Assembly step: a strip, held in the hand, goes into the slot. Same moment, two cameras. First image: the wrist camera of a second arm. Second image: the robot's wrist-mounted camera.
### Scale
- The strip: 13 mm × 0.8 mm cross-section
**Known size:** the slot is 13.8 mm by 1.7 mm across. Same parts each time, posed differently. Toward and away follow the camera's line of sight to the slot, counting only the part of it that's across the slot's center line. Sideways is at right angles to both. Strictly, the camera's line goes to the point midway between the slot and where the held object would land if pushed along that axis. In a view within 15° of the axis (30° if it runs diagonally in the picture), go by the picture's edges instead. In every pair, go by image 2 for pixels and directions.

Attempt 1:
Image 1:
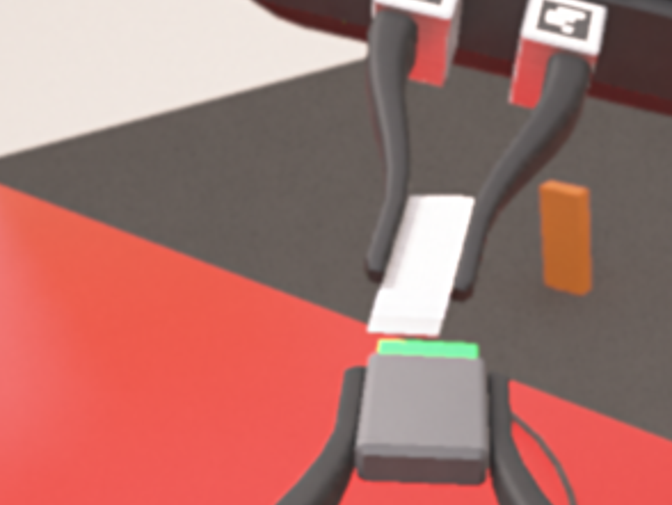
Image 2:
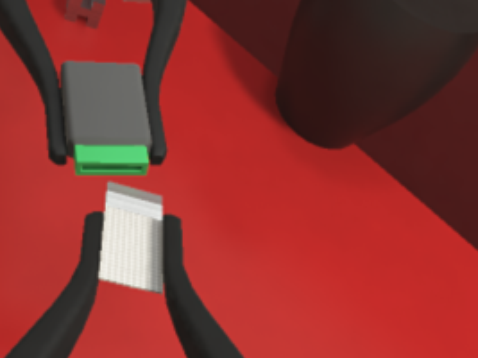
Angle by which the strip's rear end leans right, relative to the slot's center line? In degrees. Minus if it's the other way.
-6
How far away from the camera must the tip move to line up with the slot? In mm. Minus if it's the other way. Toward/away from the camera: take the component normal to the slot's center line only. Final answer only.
-1.0
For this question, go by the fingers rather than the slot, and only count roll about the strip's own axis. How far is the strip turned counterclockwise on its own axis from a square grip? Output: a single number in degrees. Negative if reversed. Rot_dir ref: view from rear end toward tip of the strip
-15
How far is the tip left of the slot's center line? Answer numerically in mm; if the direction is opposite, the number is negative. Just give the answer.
-4.6
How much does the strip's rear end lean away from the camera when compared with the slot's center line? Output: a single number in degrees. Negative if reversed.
-21
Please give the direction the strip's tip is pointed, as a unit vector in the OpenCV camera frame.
[-0.06, -0.64, 0.77]

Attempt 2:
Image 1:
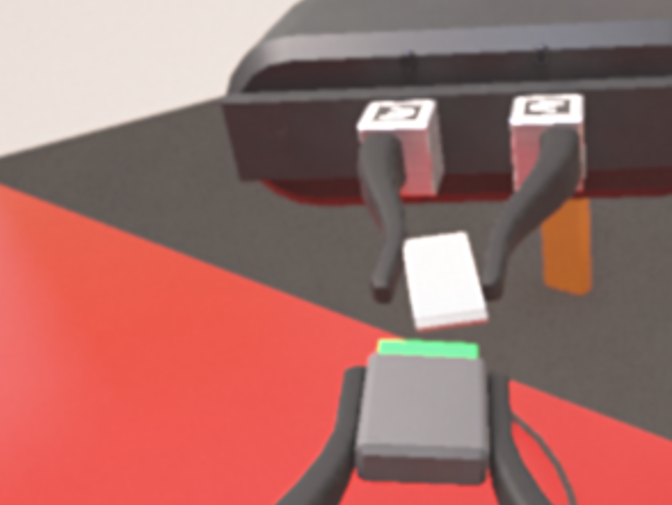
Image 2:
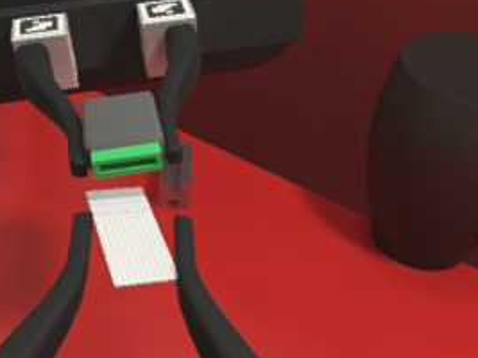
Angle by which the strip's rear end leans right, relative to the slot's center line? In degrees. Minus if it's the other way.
+7
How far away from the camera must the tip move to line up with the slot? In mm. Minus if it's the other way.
-0.1
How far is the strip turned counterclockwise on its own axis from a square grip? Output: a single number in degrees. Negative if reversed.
0
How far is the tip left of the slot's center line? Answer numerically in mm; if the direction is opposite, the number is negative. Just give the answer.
+4.1
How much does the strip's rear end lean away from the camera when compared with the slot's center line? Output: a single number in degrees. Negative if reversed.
0
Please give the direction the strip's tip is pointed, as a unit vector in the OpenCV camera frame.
[-0.28, -0.61, 0.74]

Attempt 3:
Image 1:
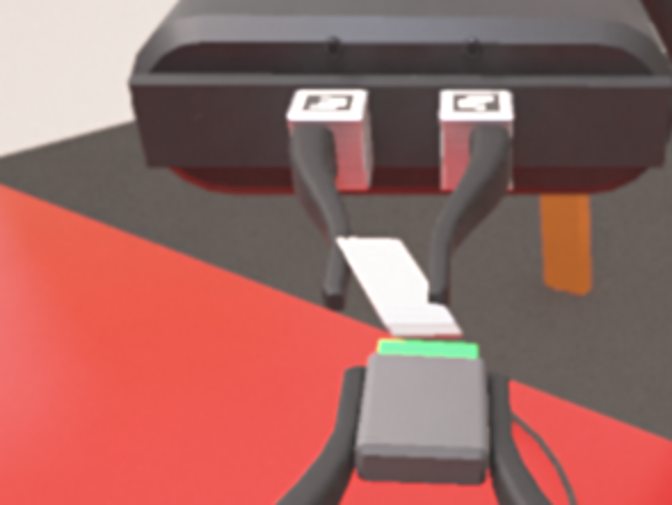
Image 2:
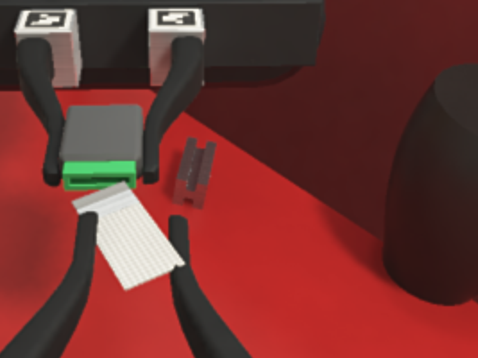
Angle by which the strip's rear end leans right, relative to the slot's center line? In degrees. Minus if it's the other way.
+21
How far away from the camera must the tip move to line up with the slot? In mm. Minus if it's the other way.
+0.4
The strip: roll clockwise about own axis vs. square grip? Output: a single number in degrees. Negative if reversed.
-15
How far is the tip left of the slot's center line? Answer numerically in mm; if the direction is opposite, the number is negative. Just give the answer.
-0.1
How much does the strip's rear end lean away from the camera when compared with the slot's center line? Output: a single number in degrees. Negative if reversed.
-6
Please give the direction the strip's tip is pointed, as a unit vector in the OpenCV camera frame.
[-0.43, -0.57, 0.71]

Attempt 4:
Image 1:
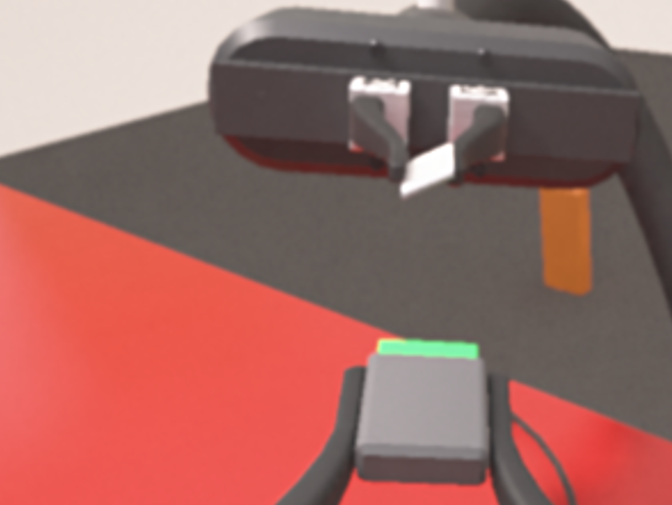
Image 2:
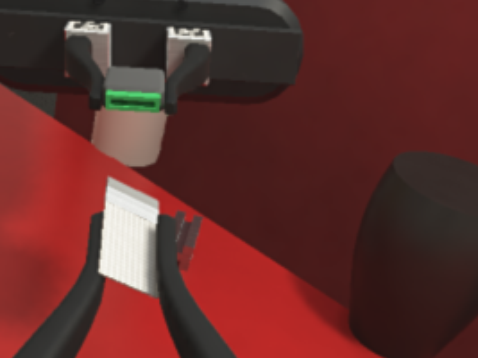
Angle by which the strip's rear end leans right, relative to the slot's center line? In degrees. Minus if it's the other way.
+1
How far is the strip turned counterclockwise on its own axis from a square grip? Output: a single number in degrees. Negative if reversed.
-27
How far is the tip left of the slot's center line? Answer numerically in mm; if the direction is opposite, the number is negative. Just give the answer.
-2.1
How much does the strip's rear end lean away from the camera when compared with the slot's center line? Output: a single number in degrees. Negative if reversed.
+10
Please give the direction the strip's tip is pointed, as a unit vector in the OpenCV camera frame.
[-0.06, -0.64, 0.77]

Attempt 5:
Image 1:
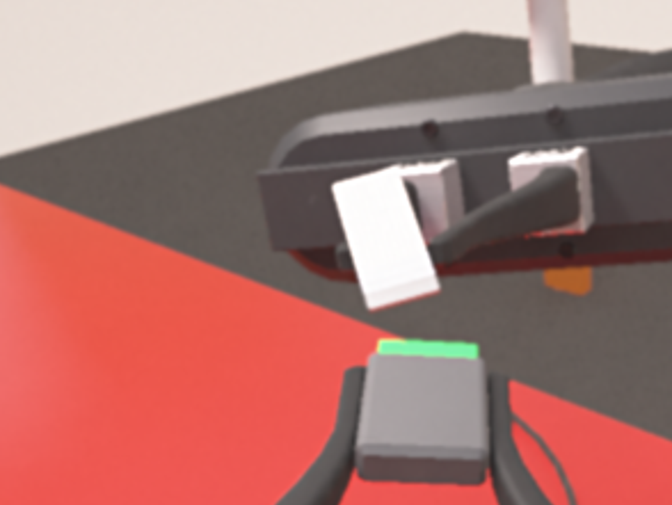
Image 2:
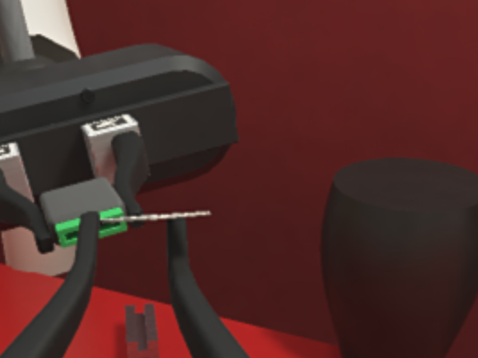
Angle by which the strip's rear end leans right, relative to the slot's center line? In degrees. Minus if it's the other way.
+19
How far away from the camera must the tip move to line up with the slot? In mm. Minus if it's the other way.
+3.4
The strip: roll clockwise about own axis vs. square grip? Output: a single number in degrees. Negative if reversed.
-8
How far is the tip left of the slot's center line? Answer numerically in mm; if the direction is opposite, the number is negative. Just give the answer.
-5.5
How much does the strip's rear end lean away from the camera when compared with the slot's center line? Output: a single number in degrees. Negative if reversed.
-11
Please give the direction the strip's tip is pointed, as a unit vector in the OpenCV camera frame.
[-0.48, -0.05, 0.87]
